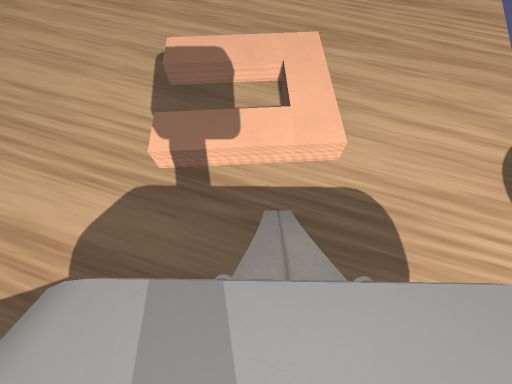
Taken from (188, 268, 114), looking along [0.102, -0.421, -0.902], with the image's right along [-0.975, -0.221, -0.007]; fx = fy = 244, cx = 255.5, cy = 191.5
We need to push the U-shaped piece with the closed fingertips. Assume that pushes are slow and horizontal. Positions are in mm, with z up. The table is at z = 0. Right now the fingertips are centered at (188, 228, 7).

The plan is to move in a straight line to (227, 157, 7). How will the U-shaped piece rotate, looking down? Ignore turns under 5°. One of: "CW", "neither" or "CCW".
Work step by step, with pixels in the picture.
The push goes from (277, 215) to (234, 94).
In the picture, it goes mostly up.
The center of mass is at (255, 93).
The push's line passes left of the center of mass.
Pushing up, left of the center of mass, turns it clockwise.
Answer: CW

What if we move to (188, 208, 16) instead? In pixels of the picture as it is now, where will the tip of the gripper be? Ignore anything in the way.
(286, 170)

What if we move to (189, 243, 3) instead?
(269, 249)

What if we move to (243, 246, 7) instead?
(151, 228)

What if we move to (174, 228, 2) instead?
(305, 225)
